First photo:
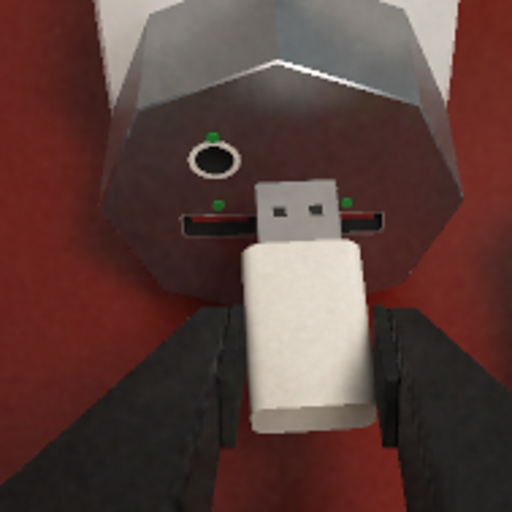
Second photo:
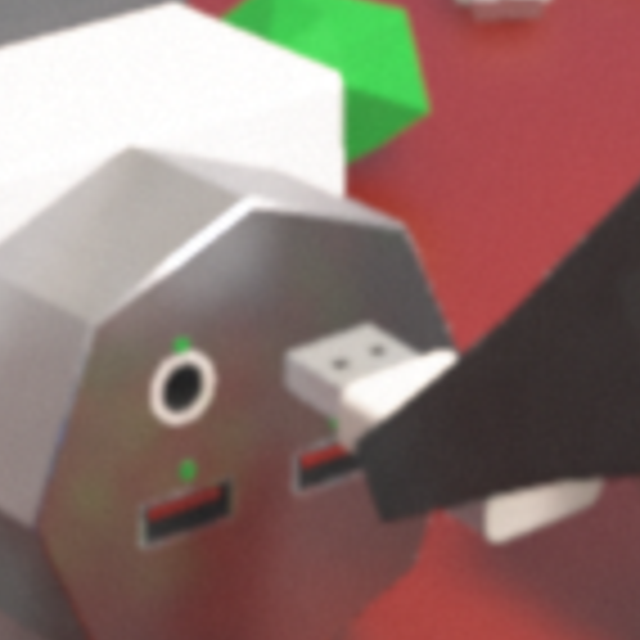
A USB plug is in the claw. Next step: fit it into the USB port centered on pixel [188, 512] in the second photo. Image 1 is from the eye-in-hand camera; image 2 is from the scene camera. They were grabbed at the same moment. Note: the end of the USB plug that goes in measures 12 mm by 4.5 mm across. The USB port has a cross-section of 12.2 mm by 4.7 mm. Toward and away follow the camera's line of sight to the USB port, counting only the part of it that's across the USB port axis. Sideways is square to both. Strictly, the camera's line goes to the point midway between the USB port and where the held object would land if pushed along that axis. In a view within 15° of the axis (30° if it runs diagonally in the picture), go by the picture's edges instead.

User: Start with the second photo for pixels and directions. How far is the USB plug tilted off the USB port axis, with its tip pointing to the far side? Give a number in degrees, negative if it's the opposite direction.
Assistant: -6
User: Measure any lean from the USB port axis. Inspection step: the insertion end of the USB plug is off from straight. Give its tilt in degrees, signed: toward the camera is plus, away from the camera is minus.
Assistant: 6°
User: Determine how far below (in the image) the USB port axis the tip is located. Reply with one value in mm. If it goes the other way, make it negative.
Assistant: -23
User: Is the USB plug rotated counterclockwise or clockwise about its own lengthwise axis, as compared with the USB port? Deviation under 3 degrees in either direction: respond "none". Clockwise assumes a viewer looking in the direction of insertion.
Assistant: none
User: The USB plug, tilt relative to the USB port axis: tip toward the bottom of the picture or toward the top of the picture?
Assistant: Up
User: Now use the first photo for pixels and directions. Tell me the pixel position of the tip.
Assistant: [295, 189]
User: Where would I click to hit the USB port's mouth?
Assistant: [220, 225]
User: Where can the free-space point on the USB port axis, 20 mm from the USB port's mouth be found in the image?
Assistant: [217, 319]
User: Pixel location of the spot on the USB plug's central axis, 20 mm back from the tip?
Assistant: [304, 303]
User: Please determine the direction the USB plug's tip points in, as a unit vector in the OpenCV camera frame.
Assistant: [-0.07, -0.75, 0.65]
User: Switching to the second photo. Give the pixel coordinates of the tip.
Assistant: [326, 355]
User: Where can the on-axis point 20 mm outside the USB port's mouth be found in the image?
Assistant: [290, 570]
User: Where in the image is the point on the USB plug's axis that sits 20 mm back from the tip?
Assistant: [439, 426]
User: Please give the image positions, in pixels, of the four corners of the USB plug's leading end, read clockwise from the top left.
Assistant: [285, 352], [369, 323], [367, 358], [284, 388]
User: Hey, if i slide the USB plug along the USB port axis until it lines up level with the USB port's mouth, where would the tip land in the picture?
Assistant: [273, 328]
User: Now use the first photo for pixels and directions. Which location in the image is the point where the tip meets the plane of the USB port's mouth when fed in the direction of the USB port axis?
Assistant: [293, 142]
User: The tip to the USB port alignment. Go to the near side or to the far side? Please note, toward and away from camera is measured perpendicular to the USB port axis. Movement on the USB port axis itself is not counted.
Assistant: Far side
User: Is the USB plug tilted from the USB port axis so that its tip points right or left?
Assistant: Left
